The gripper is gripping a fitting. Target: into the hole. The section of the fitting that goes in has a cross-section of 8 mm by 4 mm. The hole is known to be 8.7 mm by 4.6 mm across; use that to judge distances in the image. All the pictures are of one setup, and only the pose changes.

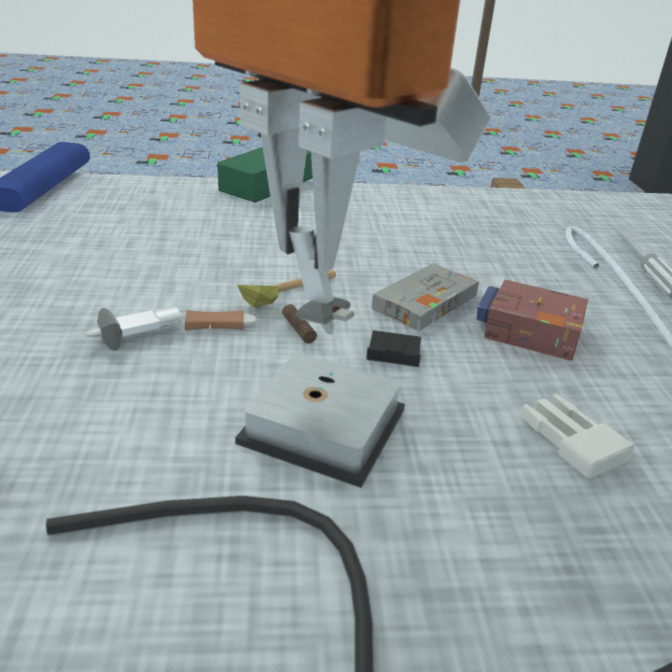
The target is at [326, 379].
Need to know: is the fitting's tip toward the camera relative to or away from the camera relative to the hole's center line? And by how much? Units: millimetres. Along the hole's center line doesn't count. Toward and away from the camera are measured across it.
0.0 mm

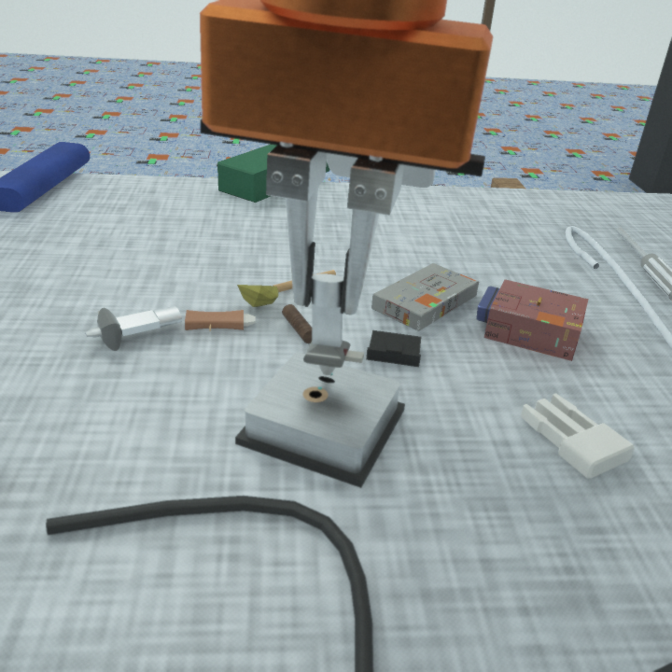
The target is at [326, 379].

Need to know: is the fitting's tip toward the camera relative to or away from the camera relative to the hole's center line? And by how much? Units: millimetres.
0.0 mm

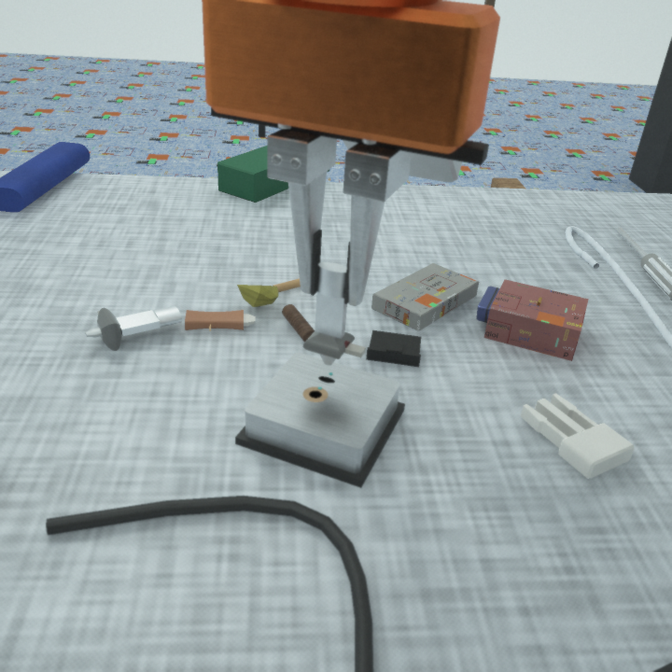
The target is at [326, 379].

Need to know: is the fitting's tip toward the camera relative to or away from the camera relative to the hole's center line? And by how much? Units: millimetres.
0.0 mm

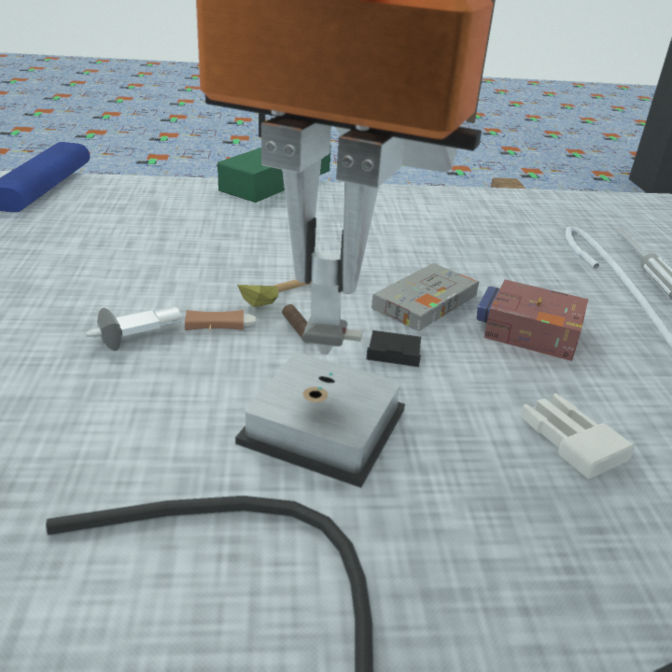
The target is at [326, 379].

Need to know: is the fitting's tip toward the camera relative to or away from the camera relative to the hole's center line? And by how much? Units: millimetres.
away, 3.0 mm

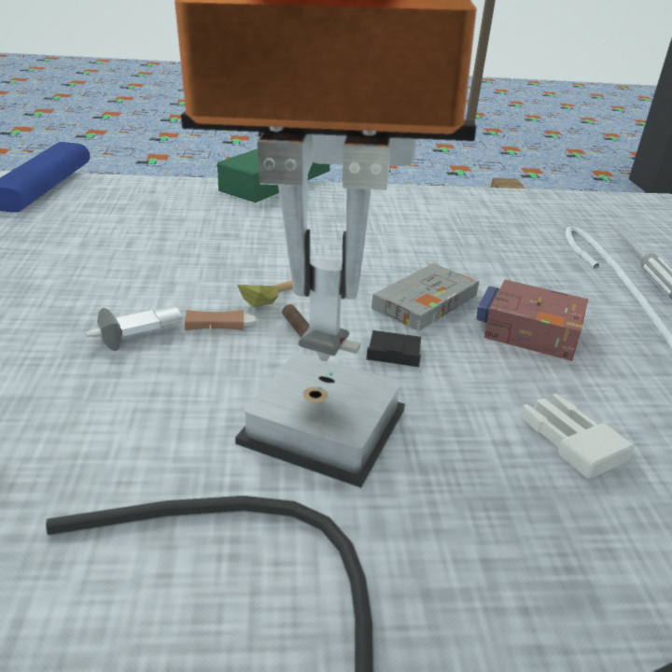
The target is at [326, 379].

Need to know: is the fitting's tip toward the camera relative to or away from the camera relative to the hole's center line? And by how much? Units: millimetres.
away, 0.9 mm

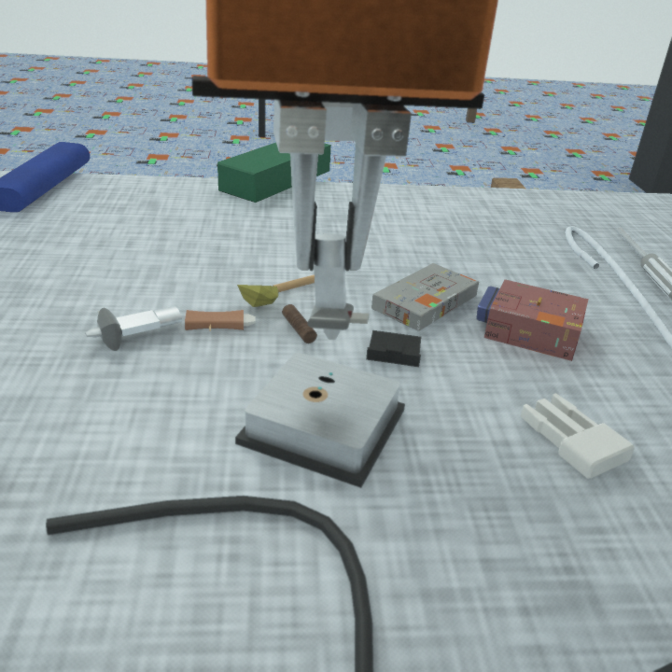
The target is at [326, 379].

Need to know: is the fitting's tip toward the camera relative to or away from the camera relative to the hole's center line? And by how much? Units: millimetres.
away, 3.4 mm

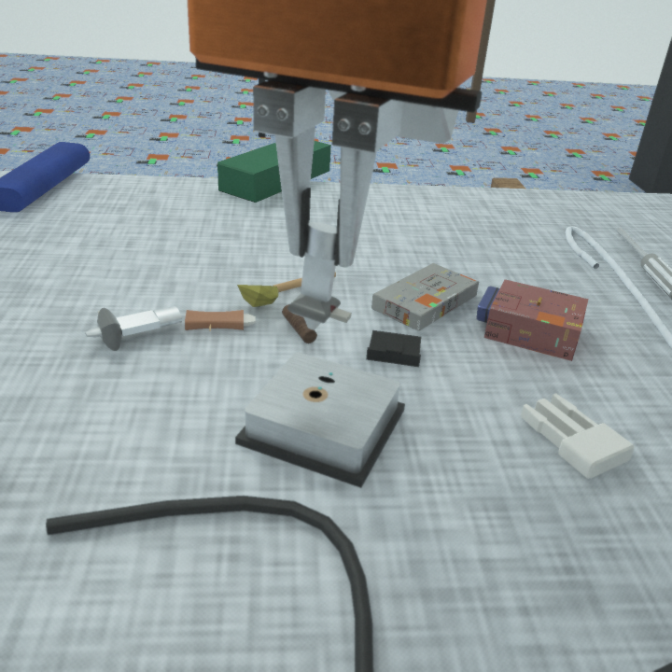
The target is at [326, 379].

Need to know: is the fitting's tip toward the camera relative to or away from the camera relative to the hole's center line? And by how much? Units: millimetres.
away, 2.8 mm

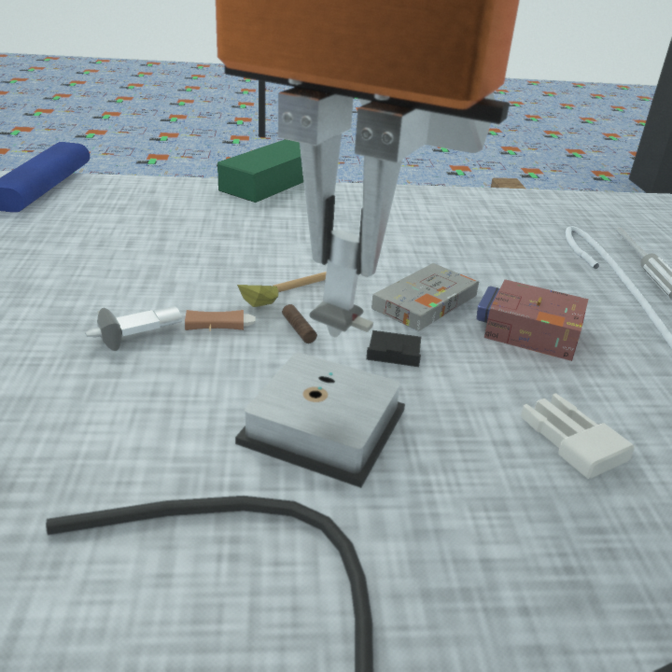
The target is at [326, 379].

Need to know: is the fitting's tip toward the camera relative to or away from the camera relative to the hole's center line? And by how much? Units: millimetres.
toward, 0.6 mm
